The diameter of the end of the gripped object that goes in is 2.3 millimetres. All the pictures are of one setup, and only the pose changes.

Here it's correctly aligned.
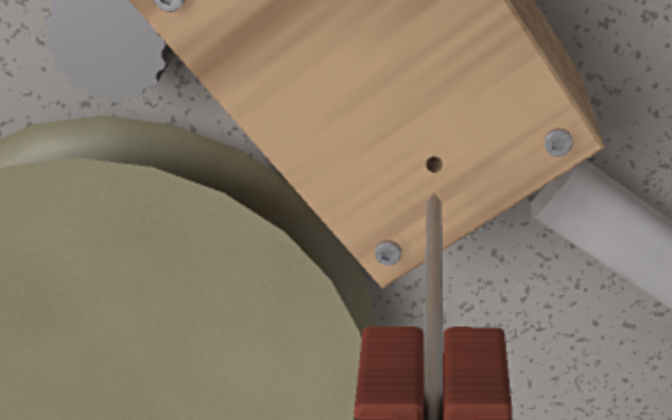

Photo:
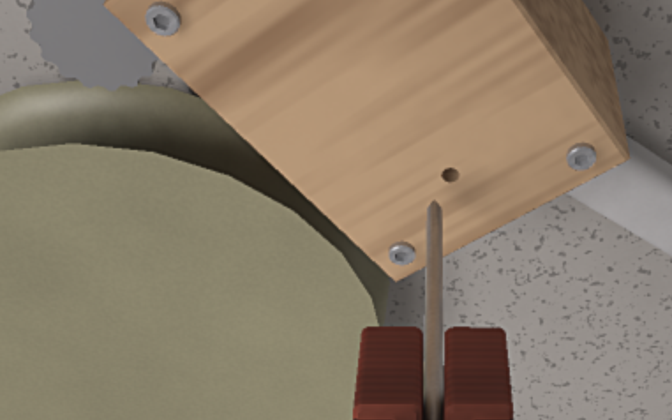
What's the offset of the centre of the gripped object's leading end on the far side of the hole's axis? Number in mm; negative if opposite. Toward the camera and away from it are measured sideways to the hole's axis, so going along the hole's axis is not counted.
2.2
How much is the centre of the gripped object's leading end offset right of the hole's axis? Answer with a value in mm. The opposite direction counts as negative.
-2.4
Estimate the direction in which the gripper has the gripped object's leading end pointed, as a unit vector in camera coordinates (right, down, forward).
[-0.03, -0.59, 0.81]
